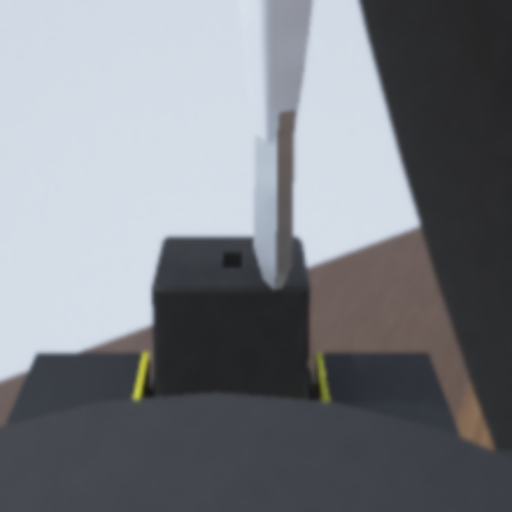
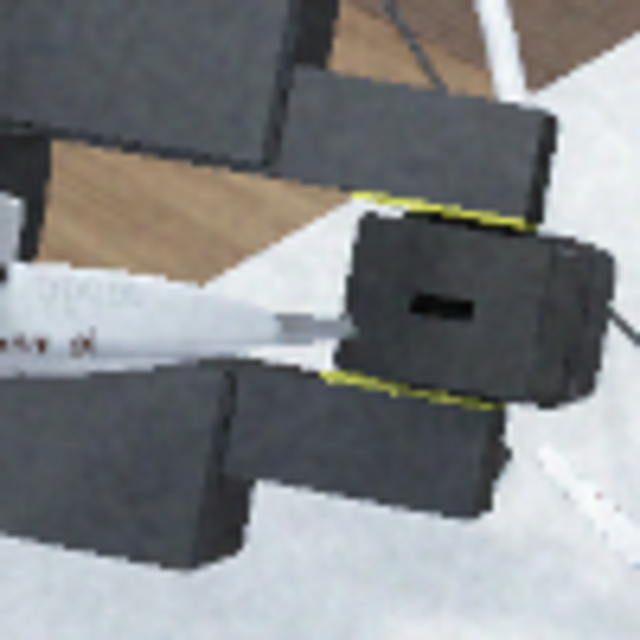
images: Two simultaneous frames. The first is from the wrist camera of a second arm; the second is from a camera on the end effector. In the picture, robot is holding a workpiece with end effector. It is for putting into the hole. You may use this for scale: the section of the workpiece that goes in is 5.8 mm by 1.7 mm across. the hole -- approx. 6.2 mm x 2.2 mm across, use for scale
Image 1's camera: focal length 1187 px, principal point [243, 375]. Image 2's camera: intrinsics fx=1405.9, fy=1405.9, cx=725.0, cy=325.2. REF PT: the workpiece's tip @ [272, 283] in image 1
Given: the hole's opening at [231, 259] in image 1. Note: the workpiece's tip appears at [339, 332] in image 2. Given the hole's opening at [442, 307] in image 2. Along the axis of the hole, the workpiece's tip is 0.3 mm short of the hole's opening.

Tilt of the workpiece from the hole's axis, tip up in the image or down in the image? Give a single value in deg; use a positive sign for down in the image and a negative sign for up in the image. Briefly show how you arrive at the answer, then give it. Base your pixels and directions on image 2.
Tip at [339, 332]
30 mm back along its center line: [172, 326]
If it were straight, that would be at [209, 334]
The difference has a component of 7.5 px up in the image
At about 12.75 px/mm, that's 7.5 / 12.75 = 0.6 mm
Its rear end leans asin(0.6 / 30) = 1° that way, so its tip points down in the image
=> 1

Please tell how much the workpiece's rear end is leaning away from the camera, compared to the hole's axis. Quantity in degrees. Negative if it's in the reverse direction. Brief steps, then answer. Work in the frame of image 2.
If it were straight, the workpiece would be seen about 19° from end-on
It's seen about 25° from end-on
Its rear end leans 25 - 19 = 6° away from the camera, so its tip points towards the camera
=> 6

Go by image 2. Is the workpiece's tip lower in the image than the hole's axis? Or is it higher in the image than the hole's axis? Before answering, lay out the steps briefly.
Tip at [339, 332], hole at [442, 307]
Gap along the axis ≈ 0.3 mm
Pushed straight in, it lands at [340, 332]
Its miss has a component of 25.9 px down in the image
Scale that way ≈ 10.04 px/mm
Offset = 25.9 / 10.04 = 2.6 mm
=> Lower

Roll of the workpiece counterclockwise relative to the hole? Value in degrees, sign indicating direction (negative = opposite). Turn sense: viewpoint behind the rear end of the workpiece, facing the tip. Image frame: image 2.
21

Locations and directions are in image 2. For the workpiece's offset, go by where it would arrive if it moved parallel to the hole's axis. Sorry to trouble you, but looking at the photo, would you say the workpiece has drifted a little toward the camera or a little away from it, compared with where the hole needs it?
away

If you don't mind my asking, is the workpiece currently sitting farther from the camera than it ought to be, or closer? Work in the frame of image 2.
farther
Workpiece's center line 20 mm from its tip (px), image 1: [274, 87]
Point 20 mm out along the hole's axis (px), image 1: [230, 72]
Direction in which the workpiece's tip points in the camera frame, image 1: [0.00, 0.88, 0.47]
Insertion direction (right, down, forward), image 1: [0.00, 0.93, 0.37]
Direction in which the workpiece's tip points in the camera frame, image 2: [0.17, 0.02, 0.99]
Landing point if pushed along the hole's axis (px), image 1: [272, 286]

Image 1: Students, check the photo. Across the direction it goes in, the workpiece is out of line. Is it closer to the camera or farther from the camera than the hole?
Closer

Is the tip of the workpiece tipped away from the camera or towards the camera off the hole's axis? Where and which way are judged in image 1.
Away

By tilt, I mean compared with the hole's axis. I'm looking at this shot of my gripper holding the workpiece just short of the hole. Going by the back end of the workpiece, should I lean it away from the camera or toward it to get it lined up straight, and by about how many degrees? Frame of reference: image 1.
Away from the camera, 6°
